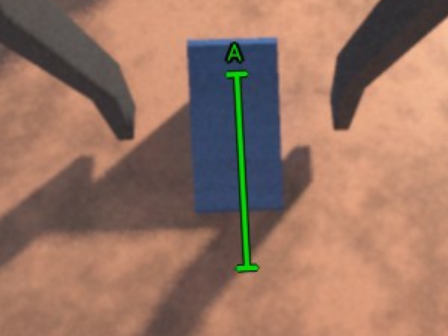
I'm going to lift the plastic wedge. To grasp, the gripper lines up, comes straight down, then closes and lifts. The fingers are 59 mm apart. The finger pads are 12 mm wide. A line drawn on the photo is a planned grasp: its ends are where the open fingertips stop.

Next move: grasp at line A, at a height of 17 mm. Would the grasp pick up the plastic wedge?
No
